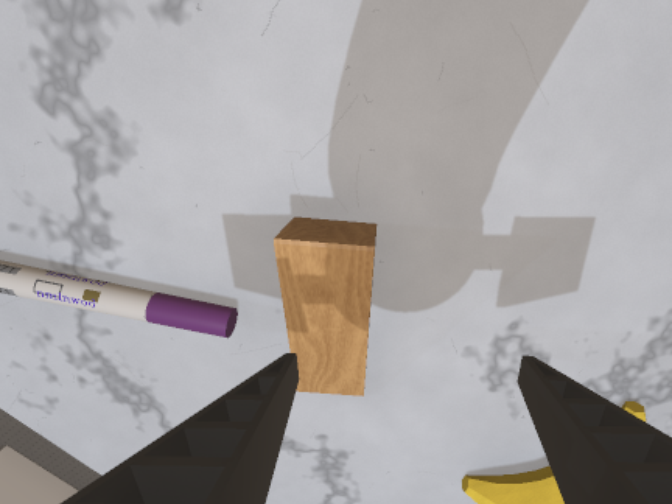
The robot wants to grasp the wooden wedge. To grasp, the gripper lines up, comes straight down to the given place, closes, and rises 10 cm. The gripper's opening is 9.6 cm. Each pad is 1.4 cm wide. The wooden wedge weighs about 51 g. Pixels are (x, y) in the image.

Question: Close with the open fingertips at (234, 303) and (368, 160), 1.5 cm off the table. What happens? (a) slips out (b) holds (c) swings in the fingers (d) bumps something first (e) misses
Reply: a
